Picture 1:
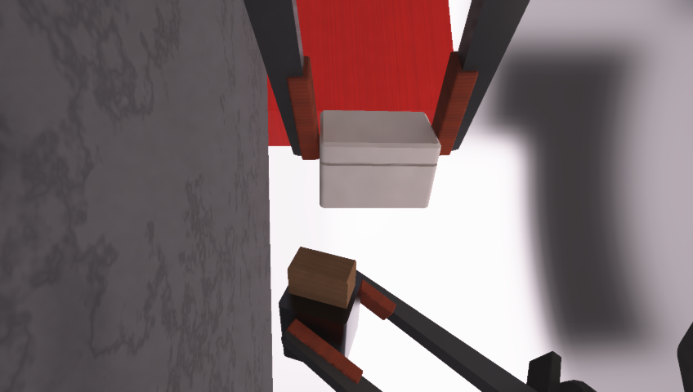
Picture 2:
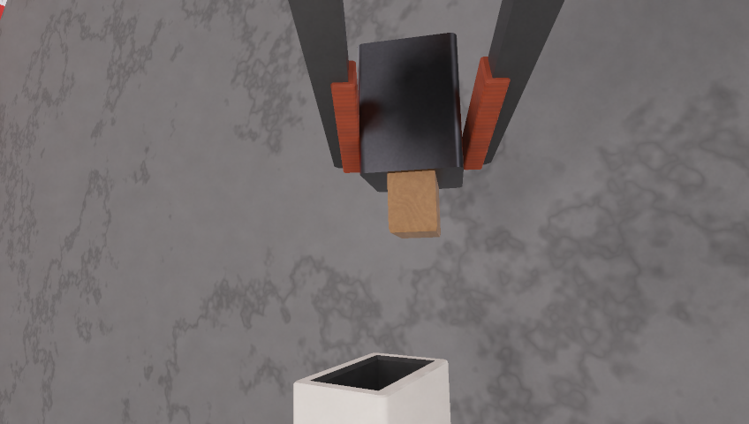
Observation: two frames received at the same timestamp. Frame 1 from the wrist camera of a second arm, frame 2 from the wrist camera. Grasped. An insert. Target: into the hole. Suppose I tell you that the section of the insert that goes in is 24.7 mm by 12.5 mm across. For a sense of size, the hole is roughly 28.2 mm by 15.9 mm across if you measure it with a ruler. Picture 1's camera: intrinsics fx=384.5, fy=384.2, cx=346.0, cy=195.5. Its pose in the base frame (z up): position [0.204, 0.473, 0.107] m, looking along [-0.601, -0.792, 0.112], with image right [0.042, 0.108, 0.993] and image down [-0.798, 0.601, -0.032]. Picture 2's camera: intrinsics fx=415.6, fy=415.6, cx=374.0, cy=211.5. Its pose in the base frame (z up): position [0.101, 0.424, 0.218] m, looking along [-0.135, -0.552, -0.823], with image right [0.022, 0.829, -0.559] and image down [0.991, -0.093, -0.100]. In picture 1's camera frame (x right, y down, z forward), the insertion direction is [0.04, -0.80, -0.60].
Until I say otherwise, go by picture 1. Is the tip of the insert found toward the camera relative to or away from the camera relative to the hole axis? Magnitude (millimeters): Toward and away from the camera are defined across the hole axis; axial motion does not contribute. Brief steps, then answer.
Picture 1: tip at [322, 263], hole at [371, 187]
Picture 2: tip at [417, 235], hole at [377, 369]
Let g be the gap along the axis, d the offset away from picture 1's camera, and s the offset to the right in picture 1
s ≈ -16.6 mm
In picture 1 it looks 31.3 mm out along the axis: 0.81 g - 0.58 d - 0.04 s = 31.3
In picture 2 it looks 12.2 mm across the axis (right is positive): -0.9 d - 0.44 s = 12.2
Solving: g = 33.9 mm, d = -5.4 mm
Final answer: 5.4 mm toward
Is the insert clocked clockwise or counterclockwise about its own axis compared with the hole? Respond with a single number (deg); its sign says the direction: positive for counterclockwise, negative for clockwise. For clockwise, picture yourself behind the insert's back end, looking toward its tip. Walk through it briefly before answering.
Across its tip, its midline runs from [294, 256] to [351, 270]
Matched to the hole, that would run from [292, 263] to [352, 263]
So it's rolled about 19° counterclockwise
Final answer: 19
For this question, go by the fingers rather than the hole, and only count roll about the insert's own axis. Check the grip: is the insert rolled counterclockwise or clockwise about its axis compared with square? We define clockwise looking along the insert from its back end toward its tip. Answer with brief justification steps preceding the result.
Across its tip, its midline runs from [294, 256] to [351, 270]
Square in the fingers, that would run from [297, 252] to [349, 274]
So it's rolled about 10° clockwise
Final answer: Clockwise
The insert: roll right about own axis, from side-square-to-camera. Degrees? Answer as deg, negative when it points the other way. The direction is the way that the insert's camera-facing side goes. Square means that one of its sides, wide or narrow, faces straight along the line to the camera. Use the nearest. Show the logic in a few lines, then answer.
Across its tip, its midline runs from [294, 256] to [351, 270]
Square to the camera, that would run from [292, 263] to [352, 263]
So it's rolled about 19° left
Final answer: -19
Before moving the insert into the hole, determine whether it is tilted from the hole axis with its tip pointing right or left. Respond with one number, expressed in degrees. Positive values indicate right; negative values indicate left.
0
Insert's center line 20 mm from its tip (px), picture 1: [322, 295]
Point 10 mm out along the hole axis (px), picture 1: [369, 209]
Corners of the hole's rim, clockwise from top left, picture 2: [315, 380], [378, 355], [430, 361], [376, 388]
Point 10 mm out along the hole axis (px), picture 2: [376, 327]
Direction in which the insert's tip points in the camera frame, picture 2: [0.02, 0.99, -0.13]
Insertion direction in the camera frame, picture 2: [0.02, 0.99, -0.13]
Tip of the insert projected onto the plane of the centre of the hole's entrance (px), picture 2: [421, 357]
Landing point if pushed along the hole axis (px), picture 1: [322, 194]
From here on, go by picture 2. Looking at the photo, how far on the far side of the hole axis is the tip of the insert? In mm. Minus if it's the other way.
13.2
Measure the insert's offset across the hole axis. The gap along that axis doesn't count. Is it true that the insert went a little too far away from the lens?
Yes
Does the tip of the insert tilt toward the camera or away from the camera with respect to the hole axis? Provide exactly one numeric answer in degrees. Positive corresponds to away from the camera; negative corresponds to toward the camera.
0
